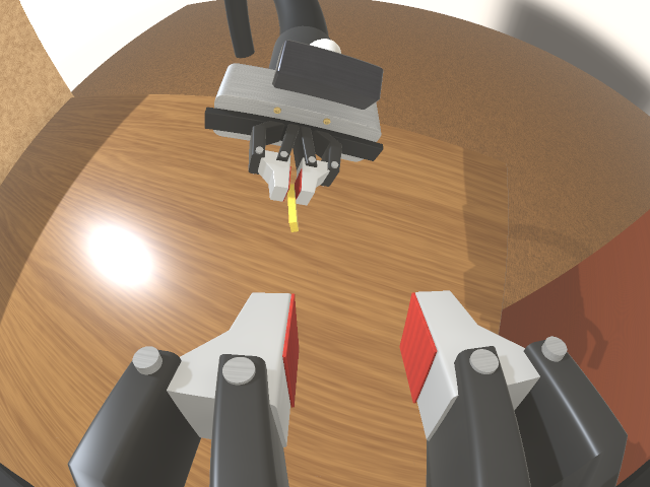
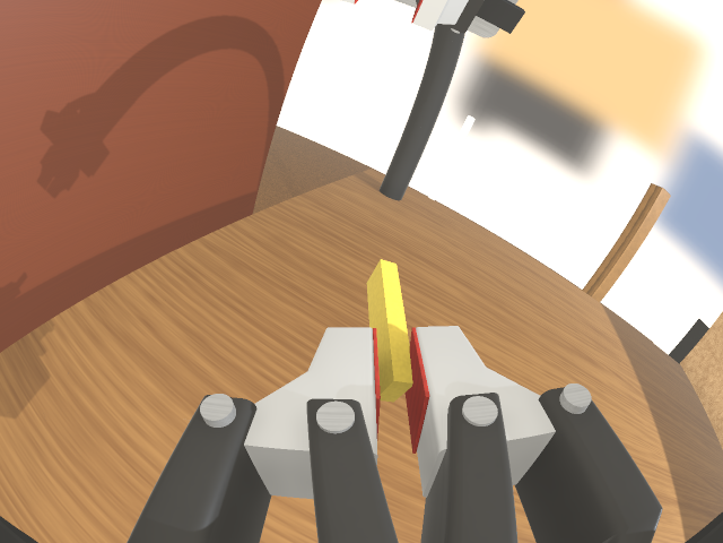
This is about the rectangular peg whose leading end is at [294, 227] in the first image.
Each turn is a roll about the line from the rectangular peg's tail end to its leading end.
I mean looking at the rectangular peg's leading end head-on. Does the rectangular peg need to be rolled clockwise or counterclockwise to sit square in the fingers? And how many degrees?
Clockwise, 21.8°
